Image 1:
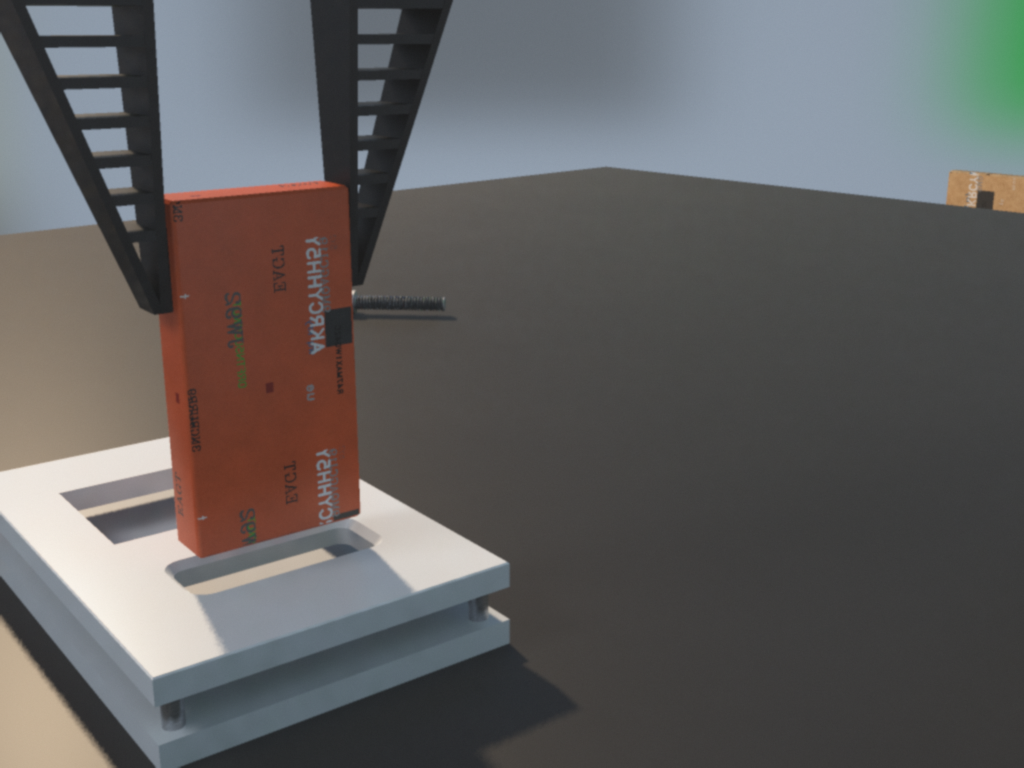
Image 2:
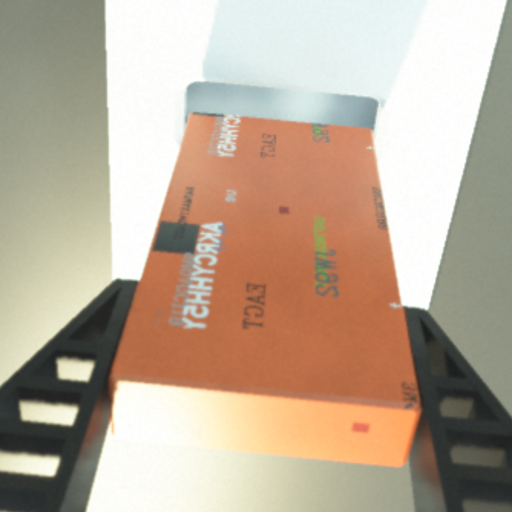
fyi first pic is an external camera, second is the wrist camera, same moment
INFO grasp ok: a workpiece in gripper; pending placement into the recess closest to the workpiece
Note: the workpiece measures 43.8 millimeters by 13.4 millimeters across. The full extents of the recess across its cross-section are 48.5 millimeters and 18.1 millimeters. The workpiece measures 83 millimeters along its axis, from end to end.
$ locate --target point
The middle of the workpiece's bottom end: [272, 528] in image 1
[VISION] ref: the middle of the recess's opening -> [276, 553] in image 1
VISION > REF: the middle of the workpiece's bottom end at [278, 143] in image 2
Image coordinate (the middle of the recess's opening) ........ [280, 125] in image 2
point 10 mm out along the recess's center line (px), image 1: [274, 516]
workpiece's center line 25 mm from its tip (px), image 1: [266, 432]
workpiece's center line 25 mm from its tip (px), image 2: [275, 200]
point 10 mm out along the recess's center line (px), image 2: [278, 144]
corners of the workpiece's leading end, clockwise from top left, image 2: [192, 112], [370, 129], [362, 172], [190, 156]
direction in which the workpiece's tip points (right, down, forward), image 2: [0.06, -0.50, 0.87]
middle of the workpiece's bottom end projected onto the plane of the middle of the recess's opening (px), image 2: [279, 131]
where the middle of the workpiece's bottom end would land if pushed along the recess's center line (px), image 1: [273, 551]

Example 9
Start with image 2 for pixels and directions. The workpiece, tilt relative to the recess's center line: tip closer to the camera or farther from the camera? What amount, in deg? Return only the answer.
0.0 deg

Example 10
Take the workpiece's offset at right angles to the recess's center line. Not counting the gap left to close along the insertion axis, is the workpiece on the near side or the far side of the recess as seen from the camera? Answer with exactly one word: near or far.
far

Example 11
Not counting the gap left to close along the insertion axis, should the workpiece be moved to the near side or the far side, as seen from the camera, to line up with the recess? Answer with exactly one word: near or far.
near

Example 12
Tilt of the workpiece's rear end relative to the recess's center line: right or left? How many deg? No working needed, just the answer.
0.0 deg

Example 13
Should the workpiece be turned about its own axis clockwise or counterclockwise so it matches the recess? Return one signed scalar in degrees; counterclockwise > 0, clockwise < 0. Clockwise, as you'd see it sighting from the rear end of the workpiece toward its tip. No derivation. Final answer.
0.0

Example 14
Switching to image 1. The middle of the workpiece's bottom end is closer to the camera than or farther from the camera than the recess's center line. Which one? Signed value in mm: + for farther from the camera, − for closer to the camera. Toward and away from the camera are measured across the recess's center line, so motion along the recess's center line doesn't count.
+1.5

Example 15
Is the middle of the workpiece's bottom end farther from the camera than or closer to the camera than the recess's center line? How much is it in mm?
1.5 mm farther
